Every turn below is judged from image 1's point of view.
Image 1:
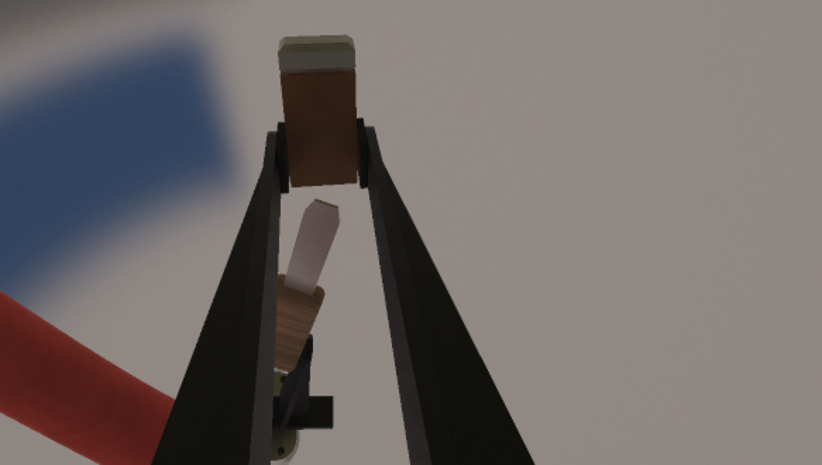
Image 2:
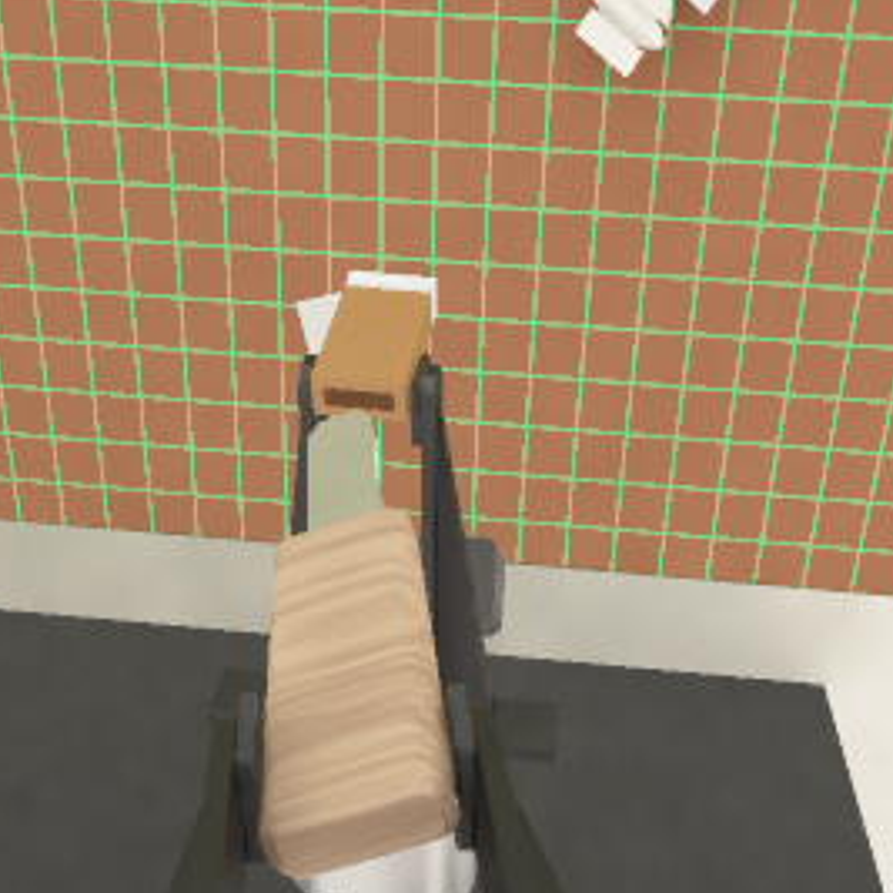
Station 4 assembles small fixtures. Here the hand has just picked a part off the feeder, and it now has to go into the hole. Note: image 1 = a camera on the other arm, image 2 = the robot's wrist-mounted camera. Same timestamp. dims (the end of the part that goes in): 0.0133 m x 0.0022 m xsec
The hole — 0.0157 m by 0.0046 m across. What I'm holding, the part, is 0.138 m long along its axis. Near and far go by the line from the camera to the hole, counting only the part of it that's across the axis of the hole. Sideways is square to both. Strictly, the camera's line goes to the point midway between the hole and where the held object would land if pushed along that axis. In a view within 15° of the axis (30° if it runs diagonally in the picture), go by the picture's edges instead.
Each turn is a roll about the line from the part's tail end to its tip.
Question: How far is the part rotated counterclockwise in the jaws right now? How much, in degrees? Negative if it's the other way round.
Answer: -17.1
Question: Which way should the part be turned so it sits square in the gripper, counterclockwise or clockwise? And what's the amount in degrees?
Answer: counterclockwise, 17.1 deg
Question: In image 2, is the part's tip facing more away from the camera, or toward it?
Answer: away
